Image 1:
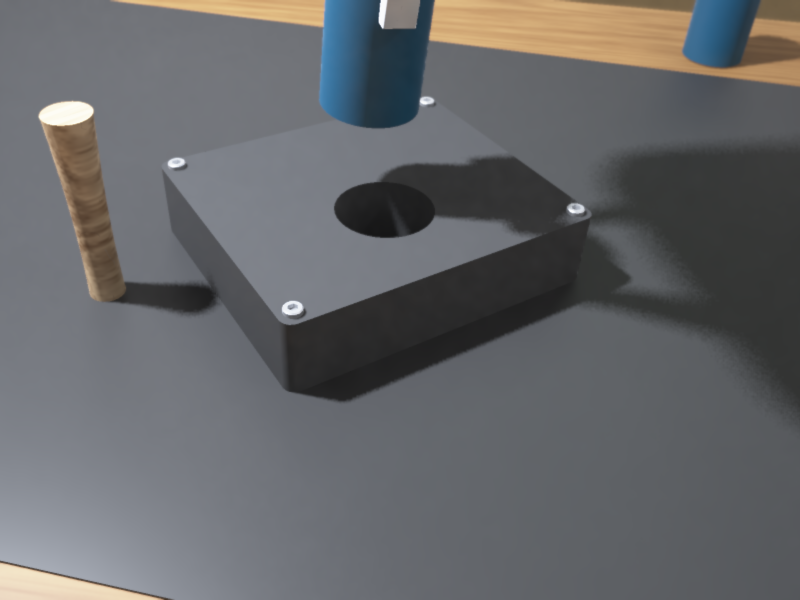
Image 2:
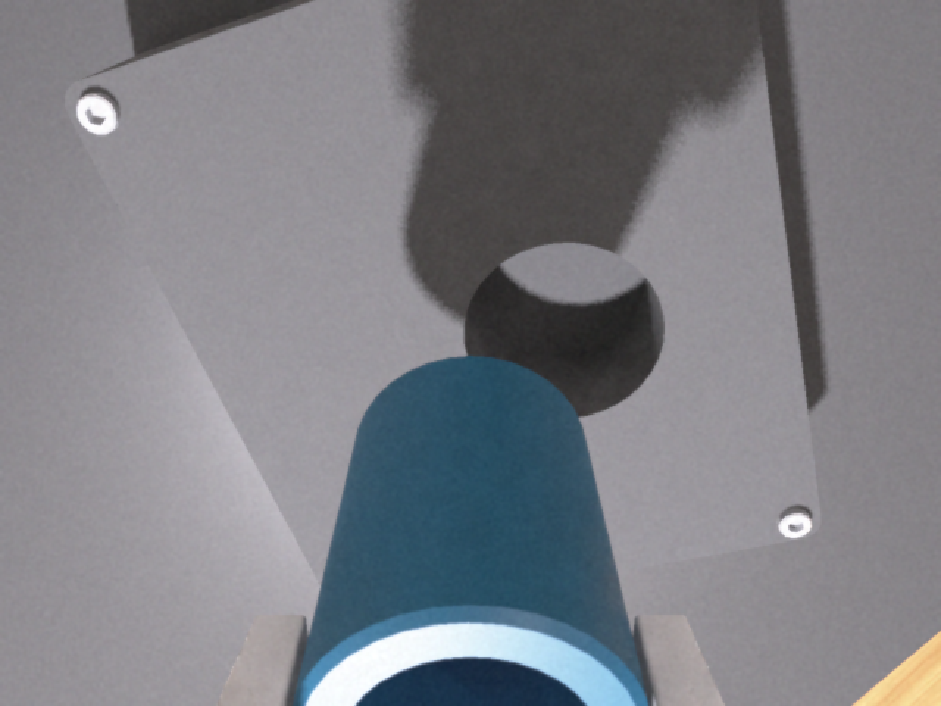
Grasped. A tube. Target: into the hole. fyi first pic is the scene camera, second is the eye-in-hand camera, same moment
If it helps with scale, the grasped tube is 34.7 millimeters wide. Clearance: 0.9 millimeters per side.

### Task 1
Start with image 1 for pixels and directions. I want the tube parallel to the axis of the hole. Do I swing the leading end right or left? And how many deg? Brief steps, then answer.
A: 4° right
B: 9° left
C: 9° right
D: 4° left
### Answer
Leading end at [369, 102]
30 mm back along its center line: [377, 18]
If it were straight, that would be at [371, 17]
The difference has a component of 6.5 px right
At about 3.1 px/mm, that's 6.5 / 3.1 = 2.1 mm
Its rear end leans asin(2.1 / 30) = 4° that way, so its leading end points left
Answer: A

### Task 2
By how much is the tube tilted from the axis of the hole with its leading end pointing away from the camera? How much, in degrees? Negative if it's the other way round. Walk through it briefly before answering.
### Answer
Leading end at [369, 102]
30 mm back along its center line: [377, 18]
If it were straight, that would be at [371, 17]
The difference has a component of 1.2 px toward the camera
At about 1.15 px/mm, that's 1.2 / 1.15 = 1.0 mm
Its rear end leans asin(1.0 / 30) = 2° that way, so its leading end points away from the camera
Answer: 2

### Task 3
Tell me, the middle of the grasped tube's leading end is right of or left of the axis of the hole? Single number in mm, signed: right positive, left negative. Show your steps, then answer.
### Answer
Leading end at [369, 102], hole at [384, 208]
Gap along the axis ≈ 34.3 mm
Pushed straight in, it lands at [367, 187]
Its miss has a component of 18.2 px left
Scale that way ≈ 2.72 px/mm
Offset = 18.2 / 2.72 = 6.7 mm
Answer: -6.7

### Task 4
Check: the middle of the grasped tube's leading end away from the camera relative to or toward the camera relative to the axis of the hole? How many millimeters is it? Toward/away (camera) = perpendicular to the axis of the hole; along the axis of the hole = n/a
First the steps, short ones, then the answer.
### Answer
Image 1: leading end at [369, 102], hole at [384, 208]
Image 2: leading end at [470, 460], hole at [563, 336]
Let g be the gap along the axis, d the offset away from image 1's camera, and s the offset to the right in image 1
s ≈ -6.7 mm
In image 1 it looks 36.3 mm out along the axis: 0.84 g + 0.55 d + 0.01 s = 36.3
In image 2 it looks -15.5 mm across the axis (right is positive): -0.92 d + 0.4 s = -15.5
Solving: g = 34.2 mm, d = 13.9 mm
Answer: away, 13.9 mm
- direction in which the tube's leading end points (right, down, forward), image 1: [-0.11, 0.74, 0.66]
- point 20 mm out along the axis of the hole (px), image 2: [569, 395]
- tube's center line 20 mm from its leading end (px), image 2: [470, 549]
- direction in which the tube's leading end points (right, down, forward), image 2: [0.00, -0.44, 0.90]
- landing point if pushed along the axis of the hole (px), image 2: [479, 347]
